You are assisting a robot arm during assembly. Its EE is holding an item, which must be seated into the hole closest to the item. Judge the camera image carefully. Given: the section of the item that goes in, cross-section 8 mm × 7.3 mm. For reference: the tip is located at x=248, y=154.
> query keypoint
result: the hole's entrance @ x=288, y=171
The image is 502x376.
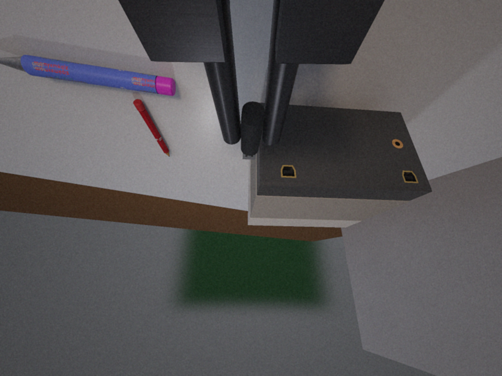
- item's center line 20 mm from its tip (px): x=250, y=139
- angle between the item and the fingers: 5°
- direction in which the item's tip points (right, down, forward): [-0.05, 0.24, 0.97]
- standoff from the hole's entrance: 12.1 mm
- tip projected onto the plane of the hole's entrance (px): x=247, y=164

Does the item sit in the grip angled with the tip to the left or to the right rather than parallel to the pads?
left

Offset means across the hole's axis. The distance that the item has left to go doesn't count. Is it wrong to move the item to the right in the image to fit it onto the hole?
No

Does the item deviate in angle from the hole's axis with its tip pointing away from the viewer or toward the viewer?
away
